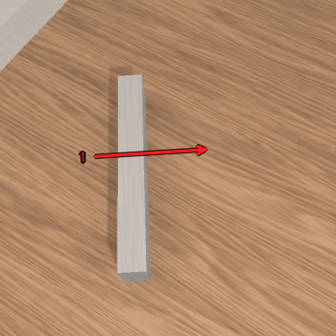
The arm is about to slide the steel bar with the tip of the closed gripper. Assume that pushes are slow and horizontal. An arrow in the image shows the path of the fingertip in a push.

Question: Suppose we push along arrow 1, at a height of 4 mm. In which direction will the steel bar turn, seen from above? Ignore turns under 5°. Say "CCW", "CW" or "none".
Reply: CW

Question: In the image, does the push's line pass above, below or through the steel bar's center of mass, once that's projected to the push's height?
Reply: Above it

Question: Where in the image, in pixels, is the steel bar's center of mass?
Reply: (133, 173)

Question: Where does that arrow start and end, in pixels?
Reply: From (95, 156) to (205, 149)
